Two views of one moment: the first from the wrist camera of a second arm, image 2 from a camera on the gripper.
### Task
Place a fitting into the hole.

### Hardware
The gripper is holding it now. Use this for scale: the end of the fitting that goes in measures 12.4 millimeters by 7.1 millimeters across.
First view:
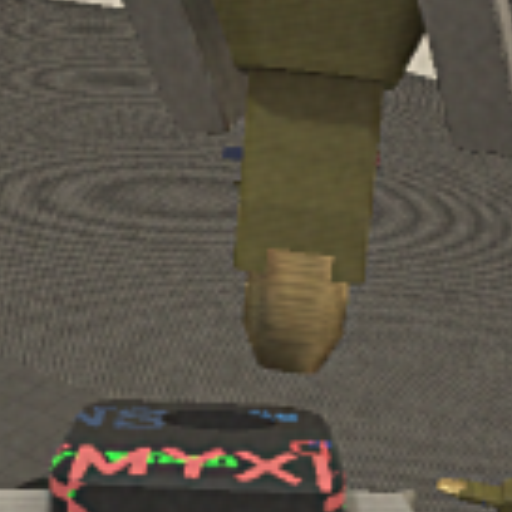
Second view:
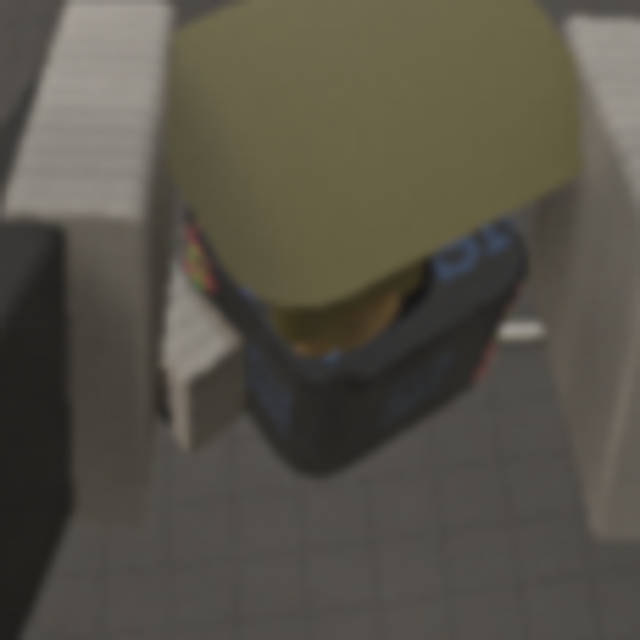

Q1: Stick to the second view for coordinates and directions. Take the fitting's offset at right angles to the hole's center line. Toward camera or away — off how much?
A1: 8.6 mm toward the camera.
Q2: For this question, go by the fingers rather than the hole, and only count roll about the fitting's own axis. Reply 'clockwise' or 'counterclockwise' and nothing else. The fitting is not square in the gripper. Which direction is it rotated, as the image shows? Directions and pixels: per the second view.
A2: counterclockwise
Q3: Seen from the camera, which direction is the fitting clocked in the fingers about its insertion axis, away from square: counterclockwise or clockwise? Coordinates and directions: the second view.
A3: counterclockwise
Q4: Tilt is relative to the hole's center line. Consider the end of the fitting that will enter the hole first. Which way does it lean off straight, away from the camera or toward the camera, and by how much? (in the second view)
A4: Away from the camera, 3°
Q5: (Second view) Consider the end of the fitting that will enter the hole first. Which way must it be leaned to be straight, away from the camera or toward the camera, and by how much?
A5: Toward the camera, 3°
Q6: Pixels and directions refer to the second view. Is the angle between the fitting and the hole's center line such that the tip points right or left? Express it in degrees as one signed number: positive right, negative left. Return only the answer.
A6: 1
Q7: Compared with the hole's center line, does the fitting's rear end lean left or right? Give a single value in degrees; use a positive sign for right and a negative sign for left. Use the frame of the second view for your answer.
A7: -1
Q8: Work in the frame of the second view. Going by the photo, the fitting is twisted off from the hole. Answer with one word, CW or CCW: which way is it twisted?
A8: CW
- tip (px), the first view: (288, 369)
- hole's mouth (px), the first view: (218, 419)
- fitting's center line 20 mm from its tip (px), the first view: (305, 206)
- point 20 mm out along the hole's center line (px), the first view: (223, 254)
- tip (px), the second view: (341, 332)
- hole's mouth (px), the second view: (380, 288)
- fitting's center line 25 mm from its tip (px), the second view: (353, 241)
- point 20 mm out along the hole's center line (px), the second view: (399, 205)
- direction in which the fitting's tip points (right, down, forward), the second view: [0.05, 0.41, 0.91]
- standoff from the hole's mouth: 5.8 mm
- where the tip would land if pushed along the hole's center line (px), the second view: (336, 352)
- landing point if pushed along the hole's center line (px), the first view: (285, 414)
